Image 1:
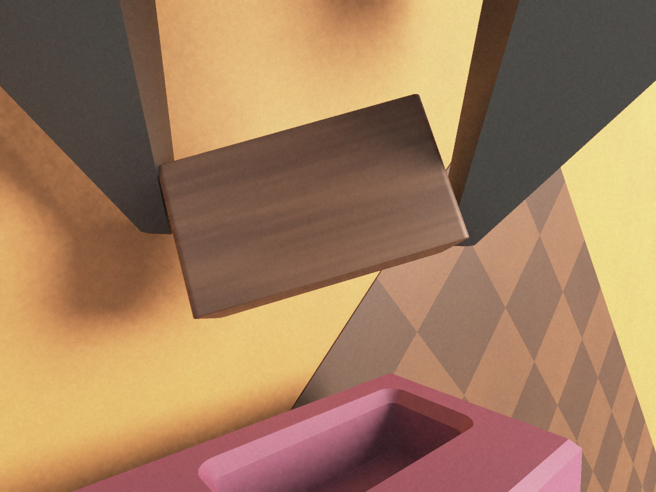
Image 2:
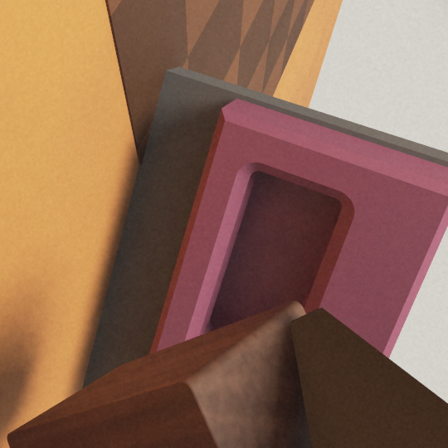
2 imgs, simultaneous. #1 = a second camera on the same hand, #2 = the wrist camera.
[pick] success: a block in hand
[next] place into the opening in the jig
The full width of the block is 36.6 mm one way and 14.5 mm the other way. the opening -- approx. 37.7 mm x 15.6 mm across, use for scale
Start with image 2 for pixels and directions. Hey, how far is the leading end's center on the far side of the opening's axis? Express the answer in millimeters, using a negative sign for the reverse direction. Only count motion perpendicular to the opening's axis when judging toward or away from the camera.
+3
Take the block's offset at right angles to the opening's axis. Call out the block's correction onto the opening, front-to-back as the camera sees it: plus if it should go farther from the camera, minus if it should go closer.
-3 mm
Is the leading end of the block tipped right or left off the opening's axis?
right
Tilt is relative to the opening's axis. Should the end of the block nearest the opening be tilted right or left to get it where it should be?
left
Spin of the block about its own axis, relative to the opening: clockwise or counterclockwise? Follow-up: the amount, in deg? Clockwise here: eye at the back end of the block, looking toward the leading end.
38.7 deg clockwise
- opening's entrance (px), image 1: (349, 441)
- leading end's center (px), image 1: (332, 281)
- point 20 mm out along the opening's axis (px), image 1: (349, 311)
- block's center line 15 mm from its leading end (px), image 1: (303, 183)
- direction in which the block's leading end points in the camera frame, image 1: [0.28, 0.95, -0.15]
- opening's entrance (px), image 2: (261, 286)
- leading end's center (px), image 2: (219, 389)
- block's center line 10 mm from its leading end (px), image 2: (170, 428)
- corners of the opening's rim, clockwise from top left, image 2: (250, 171), (344, 205), (272, 394), (191, 356)
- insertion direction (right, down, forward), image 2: [0.35, -0.19, 0.92]
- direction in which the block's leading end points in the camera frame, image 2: [0.66, -0.12, 0.74]
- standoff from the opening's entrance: 25 mm
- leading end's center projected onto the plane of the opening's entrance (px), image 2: (255, 301)
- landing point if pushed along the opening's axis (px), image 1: (333, 448)
